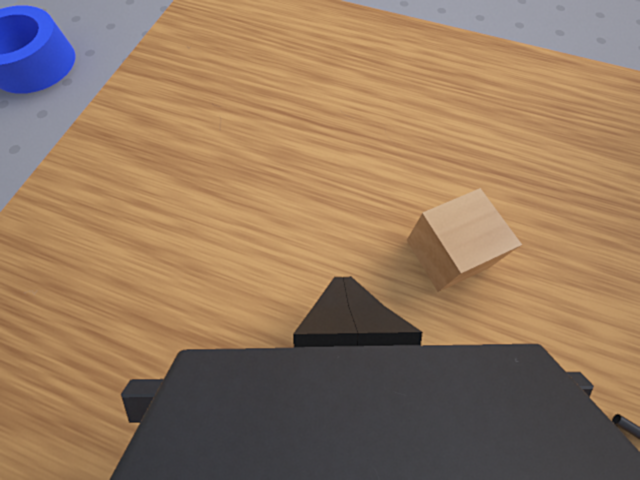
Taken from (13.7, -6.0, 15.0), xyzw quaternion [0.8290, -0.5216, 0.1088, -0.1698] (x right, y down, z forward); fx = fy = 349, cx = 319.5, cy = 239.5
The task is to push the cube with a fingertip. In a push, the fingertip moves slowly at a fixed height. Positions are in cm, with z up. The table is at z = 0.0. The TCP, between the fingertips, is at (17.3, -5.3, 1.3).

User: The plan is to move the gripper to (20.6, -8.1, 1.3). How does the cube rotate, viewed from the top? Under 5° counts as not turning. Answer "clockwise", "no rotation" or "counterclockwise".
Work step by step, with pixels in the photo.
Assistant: The push goes from (342, 293) to (435, 251).
In the photo, it goes mostly right.
The center of mass is at (458, 242).
The push's line passes through the center of mass.
Pushing right, through the center of mass, slides it with almost no turn.
Answer: no rotation
